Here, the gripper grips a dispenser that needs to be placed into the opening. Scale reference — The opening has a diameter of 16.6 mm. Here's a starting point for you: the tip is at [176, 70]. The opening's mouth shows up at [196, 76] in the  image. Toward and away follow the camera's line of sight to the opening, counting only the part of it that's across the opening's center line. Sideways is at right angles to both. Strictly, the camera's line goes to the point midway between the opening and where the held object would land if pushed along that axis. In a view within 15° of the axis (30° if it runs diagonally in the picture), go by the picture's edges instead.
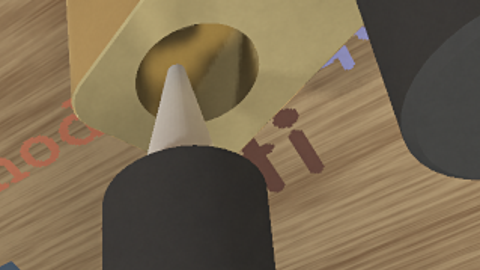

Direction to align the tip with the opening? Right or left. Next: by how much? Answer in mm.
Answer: right, 2.5 mm
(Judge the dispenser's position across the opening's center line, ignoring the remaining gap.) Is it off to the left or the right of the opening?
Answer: left
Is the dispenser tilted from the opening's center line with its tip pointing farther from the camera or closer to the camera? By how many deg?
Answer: closer, 4°
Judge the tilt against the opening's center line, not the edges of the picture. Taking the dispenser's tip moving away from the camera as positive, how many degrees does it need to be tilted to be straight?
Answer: 4°
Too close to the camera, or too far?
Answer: Too close.
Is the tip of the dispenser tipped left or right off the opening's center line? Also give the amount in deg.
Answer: right, 4°
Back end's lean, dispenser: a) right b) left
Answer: b
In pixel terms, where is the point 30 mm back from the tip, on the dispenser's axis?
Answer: [184, 240]
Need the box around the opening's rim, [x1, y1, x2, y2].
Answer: [135, 23, 259, 124]
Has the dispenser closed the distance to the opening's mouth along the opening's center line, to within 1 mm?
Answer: yes
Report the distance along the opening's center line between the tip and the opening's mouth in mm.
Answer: 0.3 mm
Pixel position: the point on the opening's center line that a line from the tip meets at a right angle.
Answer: [196, 77]
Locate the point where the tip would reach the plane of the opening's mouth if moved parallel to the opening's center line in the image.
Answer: [176, 69]
